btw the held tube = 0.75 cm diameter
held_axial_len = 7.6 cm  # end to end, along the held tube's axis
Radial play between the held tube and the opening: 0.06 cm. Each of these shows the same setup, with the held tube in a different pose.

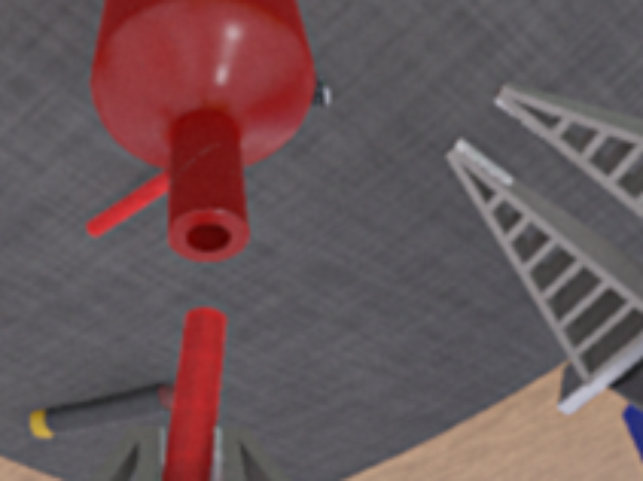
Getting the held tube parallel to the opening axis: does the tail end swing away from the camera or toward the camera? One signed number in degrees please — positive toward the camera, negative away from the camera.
-1
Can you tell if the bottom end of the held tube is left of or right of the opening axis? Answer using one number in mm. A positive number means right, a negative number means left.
-0.9
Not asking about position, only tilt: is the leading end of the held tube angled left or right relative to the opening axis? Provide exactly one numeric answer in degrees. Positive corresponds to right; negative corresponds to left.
6
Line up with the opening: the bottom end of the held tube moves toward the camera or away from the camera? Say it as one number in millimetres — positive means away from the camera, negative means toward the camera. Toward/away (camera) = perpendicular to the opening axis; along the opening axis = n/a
-9.3
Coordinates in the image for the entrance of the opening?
x=208, y=238
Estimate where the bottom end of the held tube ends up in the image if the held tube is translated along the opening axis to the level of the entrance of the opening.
x=204, y=268

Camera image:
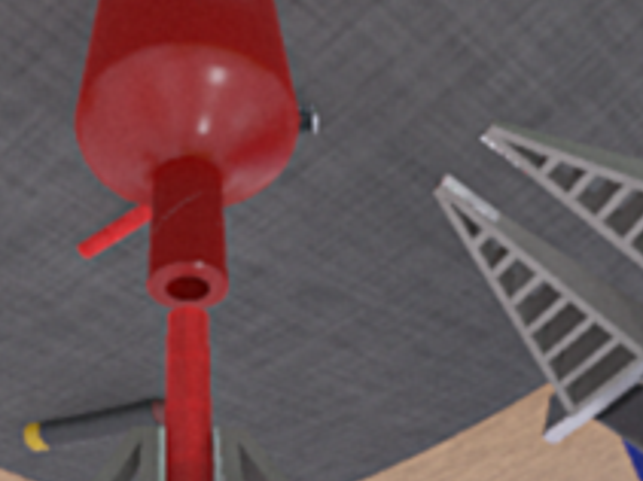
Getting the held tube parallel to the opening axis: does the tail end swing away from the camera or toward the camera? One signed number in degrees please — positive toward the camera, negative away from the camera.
0
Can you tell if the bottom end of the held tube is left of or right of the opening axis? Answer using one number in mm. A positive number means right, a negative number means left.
0.0
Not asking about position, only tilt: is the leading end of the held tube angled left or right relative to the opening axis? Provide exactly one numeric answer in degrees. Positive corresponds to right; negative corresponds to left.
0
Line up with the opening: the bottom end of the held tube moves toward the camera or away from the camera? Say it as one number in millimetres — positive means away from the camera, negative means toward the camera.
0.0
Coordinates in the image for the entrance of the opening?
x=187, y=289
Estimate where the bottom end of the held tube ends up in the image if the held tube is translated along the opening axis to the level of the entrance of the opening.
x=187, y=289

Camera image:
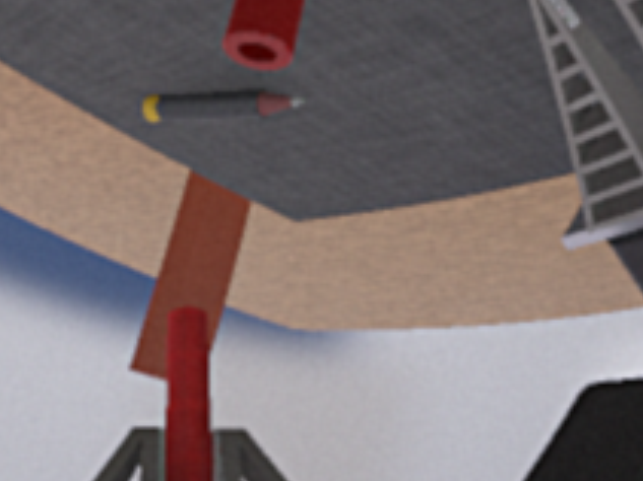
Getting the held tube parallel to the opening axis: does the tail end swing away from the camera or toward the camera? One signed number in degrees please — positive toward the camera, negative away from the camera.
-29
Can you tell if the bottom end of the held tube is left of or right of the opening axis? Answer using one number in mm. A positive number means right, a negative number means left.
0.5
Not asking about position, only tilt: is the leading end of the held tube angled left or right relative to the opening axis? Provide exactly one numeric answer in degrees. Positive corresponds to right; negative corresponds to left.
-13
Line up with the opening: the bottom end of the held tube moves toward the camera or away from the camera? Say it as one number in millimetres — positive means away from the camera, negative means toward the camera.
-1.8
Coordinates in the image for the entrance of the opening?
x=257, y=52
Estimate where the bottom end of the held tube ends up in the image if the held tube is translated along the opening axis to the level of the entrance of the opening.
x=258, y=57

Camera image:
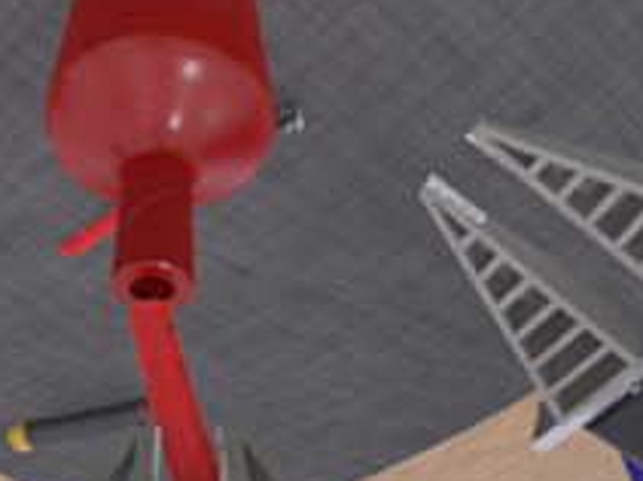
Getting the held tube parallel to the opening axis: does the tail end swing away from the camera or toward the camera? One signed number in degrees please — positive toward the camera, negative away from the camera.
8
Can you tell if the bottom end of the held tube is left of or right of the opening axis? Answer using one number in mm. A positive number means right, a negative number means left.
-0.5
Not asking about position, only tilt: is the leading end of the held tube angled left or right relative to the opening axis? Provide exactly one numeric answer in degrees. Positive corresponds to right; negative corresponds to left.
-15
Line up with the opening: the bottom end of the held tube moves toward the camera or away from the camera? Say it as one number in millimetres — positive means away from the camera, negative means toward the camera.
-1.3
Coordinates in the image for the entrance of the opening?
x=152, y=289
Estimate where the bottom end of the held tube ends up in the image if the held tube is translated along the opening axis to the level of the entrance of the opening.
x=149, y=293

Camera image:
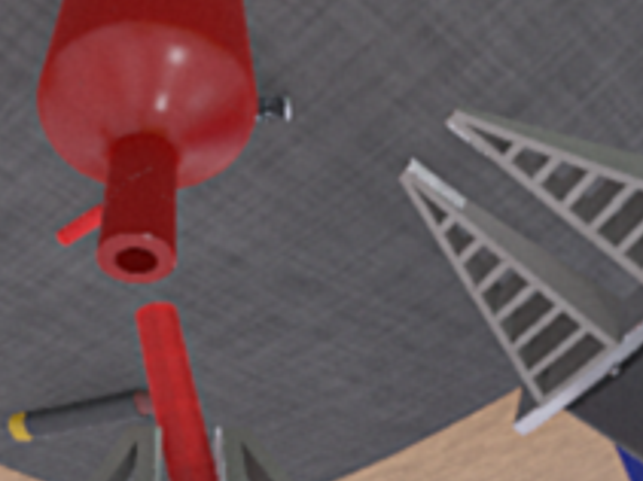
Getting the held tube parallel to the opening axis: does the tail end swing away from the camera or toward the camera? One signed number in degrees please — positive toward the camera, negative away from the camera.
5
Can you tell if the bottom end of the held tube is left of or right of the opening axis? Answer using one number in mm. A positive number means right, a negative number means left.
4.2
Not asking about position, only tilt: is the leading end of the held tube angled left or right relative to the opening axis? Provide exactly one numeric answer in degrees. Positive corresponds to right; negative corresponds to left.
-11
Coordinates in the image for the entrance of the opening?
x=136, y=260
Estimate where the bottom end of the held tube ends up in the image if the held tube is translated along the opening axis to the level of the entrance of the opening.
x=158, y=262

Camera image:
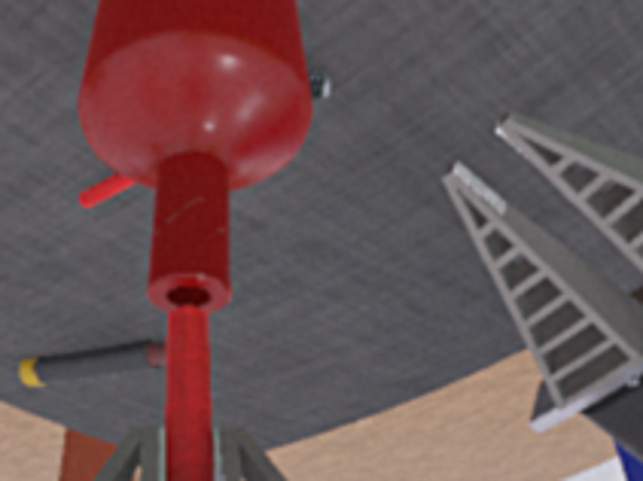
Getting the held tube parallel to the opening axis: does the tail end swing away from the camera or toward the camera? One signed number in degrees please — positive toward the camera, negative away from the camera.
-7
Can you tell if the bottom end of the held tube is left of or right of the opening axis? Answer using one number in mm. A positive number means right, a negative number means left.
0.0
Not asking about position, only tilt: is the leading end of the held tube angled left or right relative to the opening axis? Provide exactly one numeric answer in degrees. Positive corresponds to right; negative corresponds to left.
-2
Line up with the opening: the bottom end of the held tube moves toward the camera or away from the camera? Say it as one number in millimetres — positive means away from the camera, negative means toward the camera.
-1.4
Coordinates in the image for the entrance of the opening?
x=188, y=297
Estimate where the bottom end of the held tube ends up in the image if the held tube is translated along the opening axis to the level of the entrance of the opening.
x=188, y=300

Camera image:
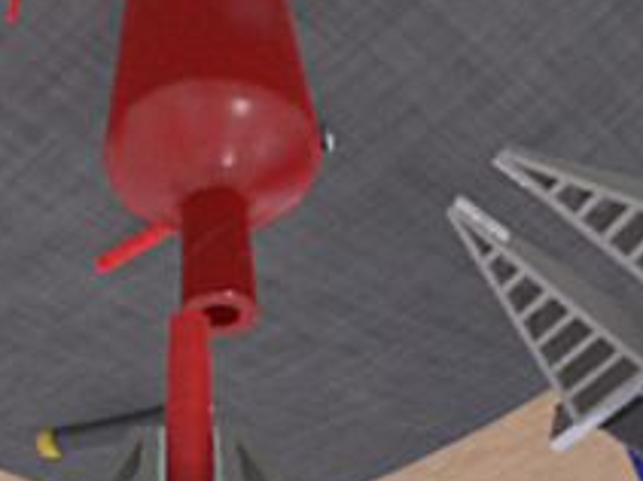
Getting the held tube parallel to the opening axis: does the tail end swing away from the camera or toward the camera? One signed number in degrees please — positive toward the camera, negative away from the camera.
-3
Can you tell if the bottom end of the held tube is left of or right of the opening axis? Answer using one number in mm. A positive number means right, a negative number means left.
-6.0
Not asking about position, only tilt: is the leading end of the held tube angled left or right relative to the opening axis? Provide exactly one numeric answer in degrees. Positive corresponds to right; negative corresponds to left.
0
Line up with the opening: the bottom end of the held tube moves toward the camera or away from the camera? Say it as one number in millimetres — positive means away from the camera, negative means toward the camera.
9.0
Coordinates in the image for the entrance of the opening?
x=219, y=316
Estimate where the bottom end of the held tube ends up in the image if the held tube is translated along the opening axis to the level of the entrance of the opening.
x=187, y=290
